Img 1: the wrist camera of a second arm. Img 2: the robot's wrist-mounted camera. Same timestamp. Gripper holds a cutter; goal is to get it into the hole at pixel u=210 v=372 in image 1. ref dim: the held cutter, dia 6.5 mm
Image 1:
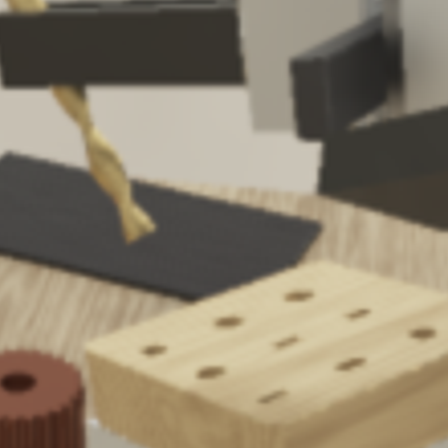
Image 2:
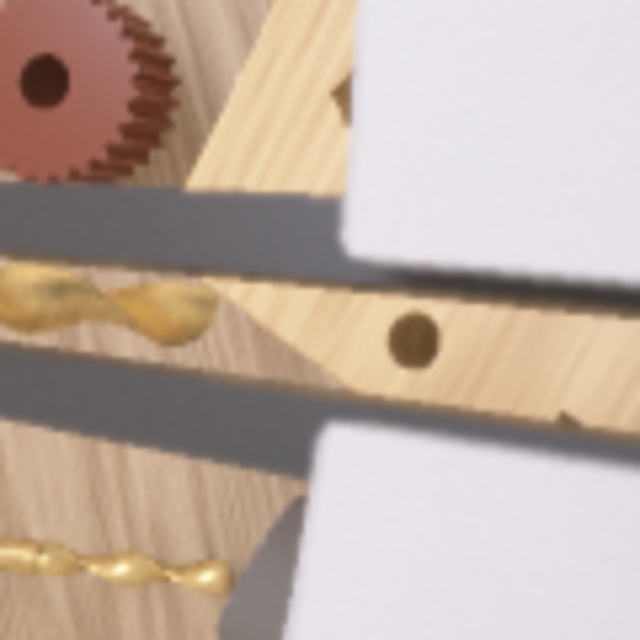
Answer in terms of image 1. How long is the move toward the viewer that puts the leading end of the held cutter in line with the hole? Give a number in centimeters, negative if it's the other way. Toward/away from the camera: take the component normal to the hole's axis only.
0.58
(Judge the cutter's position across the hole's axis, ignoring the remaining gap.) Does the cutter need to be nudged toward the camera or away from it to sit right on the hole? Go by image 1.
Toward it
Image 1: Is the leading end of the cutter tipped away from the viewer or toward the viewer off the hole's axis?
Toward
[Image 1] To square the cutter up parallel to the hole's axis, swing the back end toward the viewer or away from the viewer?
Toward
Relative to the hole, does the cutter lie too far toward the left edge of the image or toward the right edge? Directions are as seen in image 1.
It lies too far toward the left edge.
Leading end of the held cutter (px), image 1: (140, 235)
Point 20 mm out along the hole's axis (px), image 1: (198, 281)
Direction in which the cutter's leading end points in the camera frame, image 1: [0.42, 0.85, 0.31]
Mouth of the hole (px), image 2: (413, 341)
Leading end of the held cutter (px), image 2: (202, 318)
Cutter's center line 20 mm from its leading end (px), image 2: (33, 300)
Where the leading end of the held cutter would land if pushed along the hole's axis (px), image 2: (323, 333)
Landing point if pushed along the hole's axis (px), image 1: (160, 368)
